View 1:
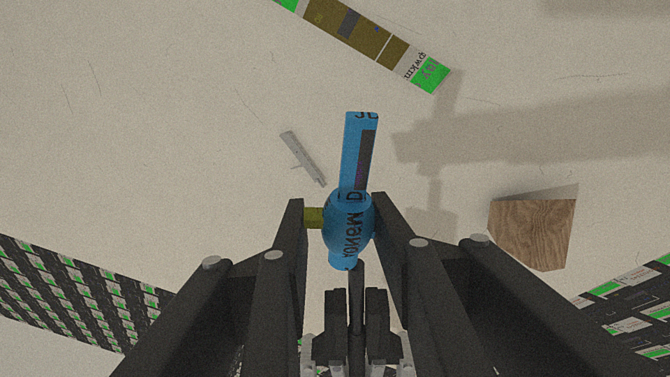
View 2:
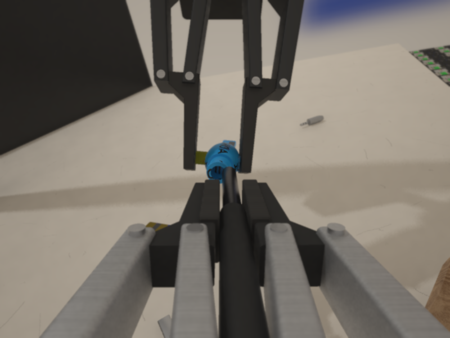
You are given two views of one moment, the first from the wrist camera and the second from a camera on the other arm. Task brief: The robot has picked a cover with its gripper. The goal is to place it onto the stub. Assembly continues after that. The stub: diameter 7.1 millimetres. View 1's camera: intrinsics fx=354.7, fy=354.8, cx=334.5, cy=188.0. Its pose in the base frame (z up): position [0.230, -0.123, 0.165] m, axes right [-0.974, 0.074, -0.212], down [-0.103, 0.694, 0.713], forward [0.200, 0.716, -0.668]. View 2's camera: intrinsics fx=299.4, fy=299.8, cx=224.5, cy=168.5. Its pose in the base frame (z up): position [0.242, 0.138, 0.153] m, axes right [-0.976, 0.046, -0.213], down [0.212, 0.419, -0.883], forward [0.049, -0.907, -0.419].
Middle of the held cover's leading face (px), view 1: (342,259)
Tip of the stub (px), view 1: (356,264)
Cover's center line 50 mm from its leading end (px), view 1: (356,157)
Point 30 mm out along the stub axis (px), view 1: (355,209)
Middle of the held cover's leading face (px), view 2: (218,172)
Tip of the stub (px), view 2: (229,173)
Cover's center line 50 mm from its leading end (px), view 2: (227,148)
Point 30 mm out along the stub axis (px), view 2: (227,158)
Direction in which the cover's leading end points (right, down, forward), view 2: [-0.10, 0.31, -0.94]
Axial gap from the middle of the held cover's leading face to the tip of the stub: 2.6 mm
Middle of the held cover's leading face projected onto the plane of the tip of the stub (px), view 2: (217,174)
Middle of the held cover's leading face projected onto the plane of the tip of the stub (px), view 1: (342,263)
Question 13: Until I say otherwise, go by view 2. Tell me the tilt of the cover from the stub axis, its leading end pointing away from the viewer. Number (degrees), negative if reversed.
2
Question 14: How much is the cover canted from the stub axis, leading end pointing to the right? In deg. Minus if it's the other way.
-7
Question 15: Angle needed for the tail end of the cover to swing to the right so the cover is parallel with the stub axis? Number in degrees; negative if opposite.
-7
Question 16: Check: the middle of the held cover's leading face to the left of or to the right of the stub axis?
Left
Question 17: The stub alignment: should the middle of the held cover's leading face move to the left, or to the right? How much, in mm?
Right, 5.5 mm
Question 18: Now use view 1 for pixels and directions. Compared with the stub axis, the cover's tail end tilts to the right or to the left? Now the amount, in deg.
Right, 7 degrees
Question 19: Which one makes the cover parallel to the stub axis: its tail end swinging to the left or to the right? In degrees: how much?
Left, 7 degrees
